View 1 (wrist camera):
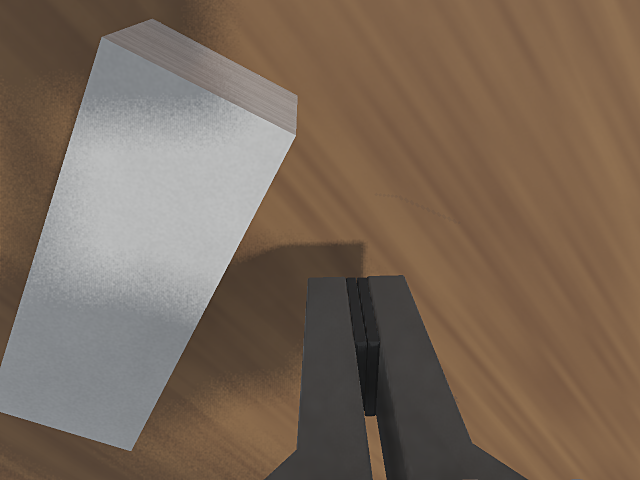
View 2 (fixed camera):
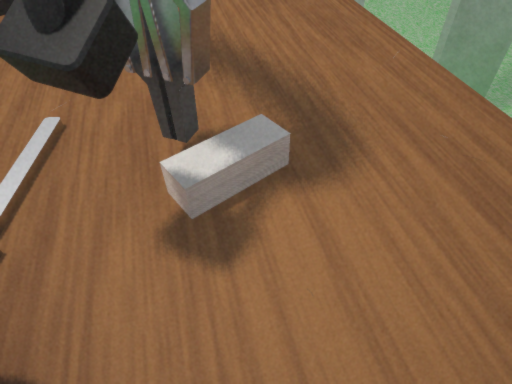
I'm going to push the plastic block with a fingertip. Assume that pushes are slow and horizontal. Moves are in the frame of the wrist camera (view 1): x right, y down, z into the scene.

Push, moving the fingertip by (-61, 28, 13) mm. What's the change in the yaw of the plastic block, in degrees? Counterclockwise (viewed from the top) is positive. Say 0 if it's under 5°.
-19
